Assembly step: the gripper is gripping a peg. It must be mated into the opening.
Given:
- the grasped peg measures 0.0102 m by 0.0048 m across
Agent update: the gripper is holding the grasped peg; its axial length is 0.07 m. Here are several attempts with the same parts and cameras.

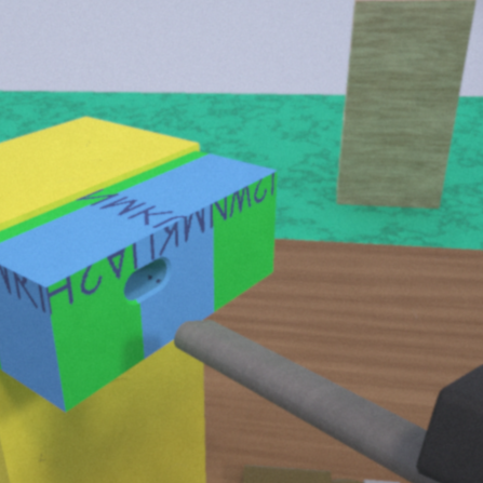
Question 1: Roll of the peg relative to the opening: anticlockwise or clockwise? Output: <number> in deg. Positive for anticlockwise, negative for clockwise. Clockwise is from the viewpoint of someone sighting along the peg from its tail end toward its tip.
-24
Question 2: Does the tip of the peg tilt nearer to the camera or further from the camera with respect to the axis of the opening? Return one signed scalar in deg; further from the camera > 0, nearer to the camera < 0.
3
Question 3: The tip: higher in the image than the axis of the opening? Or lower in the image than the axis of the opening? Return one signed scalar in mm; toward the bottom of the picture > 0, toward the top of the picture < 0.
5.0
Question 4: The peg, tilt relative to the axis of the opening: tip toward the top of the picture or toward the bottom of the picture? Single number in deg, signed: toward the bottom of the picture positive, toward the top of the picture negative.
-3
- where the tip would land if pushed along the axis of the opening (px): (140, 308)
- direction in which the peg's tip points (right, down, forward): [-0.70, -0.34, 0.63]

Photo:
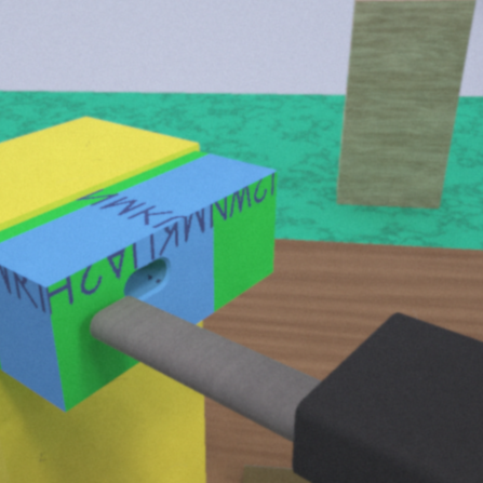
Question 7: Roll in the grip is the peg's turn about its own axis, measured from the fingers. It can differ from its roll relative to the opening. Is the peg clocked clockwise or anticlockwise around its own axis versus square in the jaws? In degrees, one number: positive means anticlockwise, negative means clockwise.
0
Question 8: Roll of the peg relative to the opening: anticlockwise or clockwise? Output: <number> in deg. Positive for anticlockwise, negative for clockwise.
0
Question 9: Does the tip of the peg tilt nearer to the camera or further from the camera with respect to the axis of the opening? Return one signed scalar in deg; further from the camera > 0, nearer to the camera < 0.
0
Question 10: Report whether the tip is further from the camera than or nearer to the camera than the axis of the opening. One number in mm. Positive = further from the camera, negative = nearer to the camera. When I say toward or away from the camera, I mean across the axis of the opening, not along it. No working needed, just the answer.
-7.8
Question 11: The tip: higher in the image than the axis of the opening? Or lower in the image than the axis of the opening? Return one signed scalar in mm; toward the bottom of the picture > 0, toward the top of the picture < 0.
7.9
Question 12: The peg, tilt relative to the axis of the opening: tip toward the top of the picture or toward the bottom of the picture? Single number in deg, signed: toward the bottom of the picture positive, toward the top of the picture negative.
0
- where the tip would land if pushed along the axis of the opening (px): (101, 310)
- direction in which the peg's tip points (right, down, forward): [-0.74, -0.30, 0.60]

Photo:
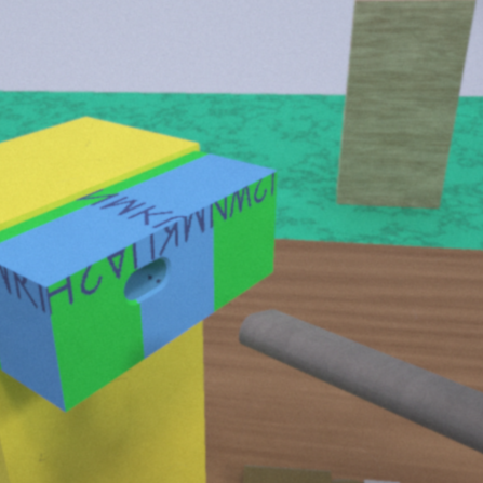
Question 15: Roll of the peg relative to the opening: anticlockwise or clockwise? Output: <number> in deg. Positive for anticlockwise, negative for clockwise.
-19
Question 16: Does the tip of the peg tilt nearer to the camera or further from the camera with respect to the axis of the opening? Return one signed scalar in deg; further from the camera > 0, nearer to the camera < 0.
0
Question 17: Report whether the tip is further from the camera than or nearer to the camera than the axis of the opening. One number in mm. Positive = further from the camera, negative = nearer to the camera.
-1.5
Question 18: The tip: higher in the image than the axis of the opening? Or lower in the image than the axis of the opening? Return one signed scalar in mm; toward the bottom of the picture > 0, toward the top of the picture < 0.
-0.1
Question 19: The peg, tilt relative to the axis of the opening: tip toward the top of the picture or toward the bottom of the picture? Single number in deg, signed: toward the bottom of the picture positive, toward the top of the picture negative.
0
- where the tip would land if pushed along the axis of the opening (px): (143, 277)
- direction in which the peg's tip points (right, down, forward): [-0.74, -0.31, 0.59]

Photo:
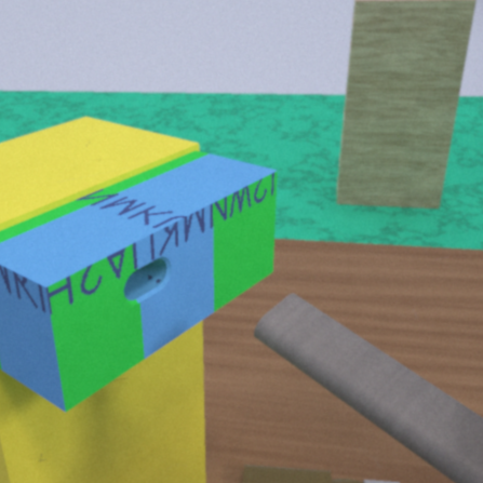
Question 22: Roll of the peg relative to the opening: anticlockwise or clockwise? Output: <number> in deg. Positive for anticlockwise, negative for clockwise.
11
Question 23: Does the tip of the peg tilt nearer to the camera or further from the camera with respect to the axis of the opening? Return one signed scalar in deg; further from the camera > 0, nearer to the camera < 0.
-6
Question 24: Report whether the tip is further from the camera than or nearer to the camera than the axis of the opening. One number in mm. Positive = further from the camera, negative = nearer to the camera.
4.0
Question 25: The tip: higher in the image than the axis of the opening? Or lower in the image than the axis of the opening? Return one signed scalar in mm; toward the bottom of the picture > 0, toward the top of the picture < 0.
-2.7
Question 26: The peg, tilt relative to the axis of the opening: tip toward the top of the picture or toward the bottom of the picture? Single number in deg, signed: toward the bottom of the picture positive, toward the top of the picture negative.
-12
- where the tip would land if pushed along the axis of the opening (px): (167, 271)
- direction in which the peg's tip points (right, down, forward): [-0.70, -0.51, 0.50]
